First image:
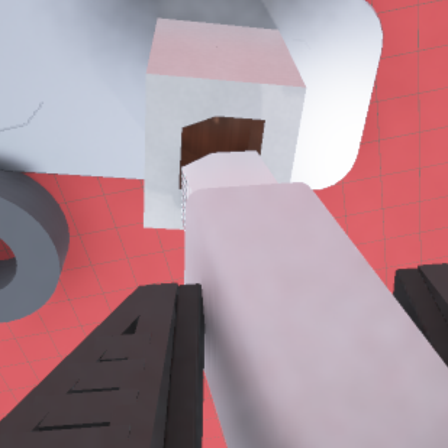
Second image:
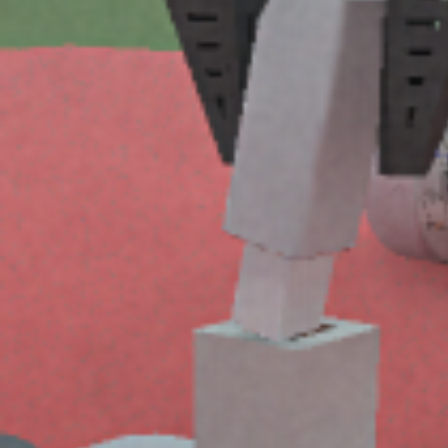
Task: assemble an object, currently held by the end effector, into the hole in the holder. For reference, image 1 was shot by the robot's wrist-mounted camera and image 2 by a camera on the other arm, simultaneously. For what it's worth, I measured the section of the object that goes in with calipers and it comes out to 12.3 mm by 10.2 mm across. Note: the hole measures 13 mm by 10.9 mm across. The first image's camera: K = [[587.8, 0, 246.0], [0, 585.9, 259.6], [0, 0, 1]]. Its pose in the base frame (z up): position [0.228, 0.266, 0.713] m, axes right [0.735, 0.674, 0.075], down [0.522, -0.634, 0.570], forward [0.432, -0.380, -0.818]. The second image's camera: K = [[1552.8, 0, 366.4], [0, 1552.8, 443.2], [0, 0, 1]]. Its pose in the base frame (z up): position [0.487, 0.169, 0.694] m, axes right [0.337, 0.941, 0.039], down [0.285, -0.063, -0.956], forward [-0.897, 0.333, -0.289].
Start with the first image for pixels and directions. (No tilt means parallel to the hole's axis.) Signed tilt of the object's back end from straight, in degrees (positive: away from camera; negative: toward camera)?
+2°

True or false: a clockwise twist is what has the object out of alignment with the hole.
False

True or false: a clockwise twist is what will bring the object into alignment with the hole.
True

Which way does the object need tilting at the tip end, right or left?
Right

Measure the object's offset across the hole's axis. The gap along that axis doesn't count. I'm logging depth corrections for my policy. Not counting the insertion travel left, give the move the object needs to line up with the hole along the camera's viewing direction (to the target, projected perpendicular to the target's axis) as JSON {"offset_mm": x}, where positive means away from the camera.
{"offset_mm": -4.1}

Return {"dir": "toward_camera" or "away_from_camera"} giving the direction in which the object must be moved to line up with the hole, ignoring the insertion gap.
{"dir": "toward_camera"}

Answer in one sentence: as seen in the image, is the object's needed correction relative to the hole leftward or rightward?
Its needed correction is rightward.

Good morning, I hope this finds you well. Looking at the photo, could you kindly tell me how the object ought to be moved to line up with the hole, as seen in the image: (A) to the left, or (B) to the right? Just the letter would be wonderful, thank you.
B
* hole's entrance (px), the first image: [220, 161]
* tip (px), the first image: [217, 192]
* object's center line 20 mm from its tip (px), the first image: [258, 276]
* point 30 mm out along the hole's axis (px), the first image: [232, 297]
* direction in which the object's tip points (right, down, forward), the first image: [-0.27, -0.57, 0.78]
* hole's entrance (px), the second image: [288, 328]
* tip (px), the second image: [272, 325]
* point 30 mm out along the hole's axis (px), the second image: [293, 139]
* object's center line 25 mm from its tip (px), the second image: [302, 172]
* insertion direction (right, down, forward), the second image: [-0.04, 0.96, 0.29]
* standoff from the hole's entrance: 1.2 mm
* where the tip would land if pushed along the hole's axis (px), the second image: [272, 332]
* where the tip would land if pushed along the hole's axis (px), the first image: [217, 188]
